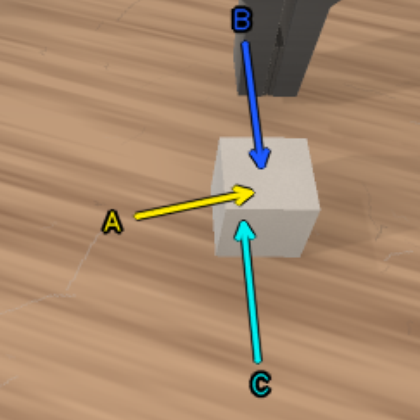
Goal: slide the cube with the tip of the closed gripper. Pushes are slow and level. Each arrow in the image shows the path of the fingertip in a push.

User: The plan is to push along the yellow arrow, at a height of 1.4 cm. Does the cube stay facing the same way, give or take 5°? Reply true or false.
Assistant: true

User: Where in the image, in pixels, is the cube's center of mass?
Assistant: (260, 198)

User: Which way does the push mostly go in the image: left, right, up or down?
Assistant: right

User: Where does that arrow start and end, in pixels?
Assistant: From (137, 216) to (250, 192)
